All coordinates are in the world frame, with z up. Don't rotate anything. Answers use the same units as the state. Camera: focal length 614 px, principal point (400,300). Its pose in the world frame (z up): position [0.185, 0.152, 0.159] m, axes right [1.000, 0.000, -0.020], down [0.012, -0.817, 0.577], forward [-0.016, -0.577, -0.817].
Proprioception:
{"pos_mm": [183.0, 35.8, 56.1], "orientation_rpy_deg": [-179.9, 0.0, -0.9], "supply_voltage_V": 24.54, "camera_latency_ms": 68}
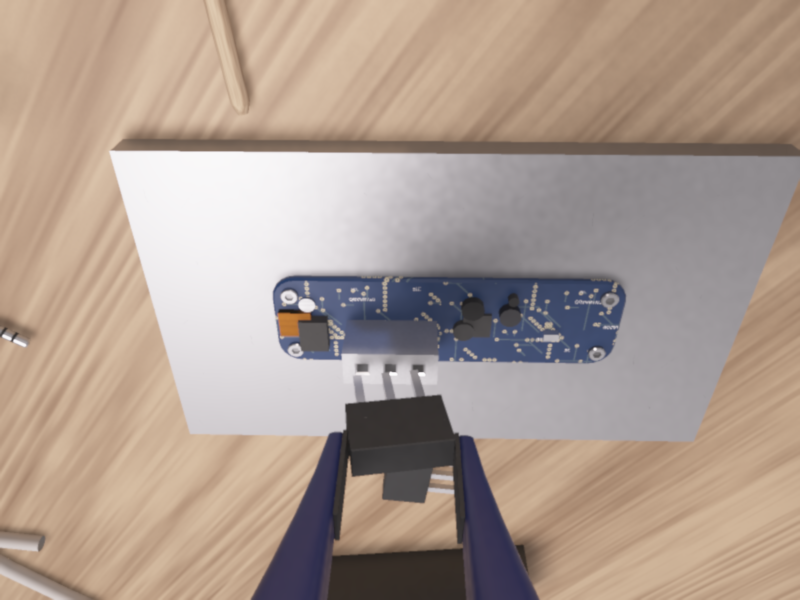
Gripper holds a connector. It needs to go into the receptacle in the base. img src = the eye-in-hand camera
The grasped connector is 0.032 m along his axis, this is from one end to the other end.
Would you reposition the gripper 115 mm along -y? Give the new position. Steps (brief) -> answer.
Now at [183.0, 35.8, 56.1]
Move by [0.0, -115.0, 0.0]
x: 183.0 + 0.0 = 183.0
y: 35.8 - 115.0 = -79.2
z: 56.1 + 0.0 = 56.1
Answer: [183.0, -79.2, 56.1]

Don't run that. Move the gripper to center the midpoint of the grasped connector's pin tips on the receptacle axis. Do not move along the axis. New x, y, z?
[184.2, 35.6, 56.1]
